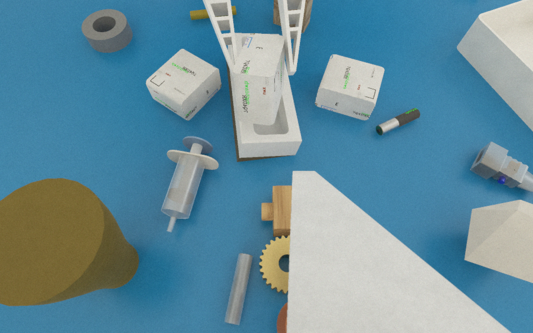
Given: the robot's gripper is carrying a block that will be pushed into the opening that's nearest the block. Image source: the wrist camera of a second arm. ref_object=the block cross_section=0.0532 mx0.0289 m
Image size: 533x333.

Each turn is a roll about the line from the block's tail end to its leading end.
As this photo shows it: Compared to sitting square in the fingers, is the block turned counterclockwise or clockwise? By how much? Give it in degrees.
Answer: 19.8 degrees clockwise
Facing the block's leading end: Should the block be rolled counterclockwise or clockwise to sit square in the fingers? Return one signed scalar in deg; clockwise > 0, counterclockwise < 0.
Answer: 19.8
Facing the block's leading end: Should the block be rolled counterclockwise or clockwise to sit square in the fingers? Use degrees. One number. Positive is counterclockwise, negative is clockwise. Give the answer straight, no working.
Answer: -19.8
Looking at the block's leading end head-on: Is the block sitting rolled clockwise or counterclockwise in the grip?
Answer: counterclockwise
